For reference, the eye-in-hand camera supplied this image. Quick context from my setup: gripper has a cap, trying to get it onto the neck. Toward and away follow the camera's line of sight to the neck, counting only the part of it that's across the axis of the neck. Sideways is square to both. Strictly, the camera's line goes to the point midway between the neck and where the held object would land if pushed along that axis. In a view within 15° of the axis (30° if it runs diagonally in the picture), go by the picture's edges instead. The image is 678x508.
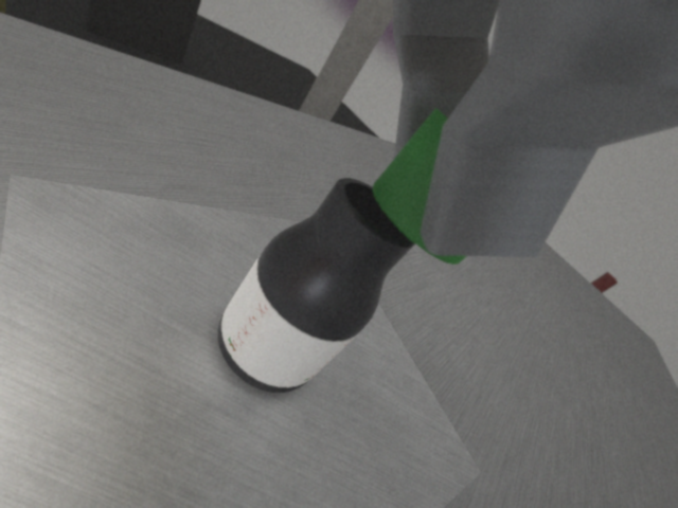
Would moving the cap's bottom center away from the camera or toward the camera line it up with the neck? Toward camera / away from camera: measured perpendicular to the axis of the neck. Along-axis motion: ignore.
Toward
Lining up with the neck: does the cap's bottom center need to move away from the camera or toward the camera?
Toward
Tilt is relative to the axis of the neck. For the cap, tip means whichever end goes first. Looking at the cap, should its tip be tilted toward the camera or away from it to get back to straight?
away
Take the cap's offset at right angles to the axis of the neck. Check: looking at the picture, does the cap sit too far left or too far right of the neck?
Too far right
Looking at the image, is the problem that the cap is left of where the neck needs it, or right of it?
It's right of it.
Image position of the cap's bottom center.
(416, 221)
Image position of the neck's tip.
(378, 209)
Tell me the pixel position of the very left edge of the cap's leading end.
(374, 183)
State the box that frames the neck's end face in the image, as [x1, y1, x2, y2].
[338, 177, 416, 244]
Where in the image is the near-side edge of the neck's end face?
(364, 222)
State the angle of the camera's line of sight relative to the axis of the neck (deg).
70 degrees
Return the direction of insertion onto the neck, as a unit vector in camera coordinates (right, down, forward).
[-0.55, 0.66, 0.51]
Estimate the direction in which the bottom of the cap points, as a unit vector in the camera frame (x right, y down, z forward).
[-0.58, 0.66, 0.48]
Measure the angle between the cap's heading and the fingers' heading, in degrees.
33 degrees
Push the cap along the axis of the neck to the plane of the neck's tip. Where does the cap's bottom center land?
(411, 227)
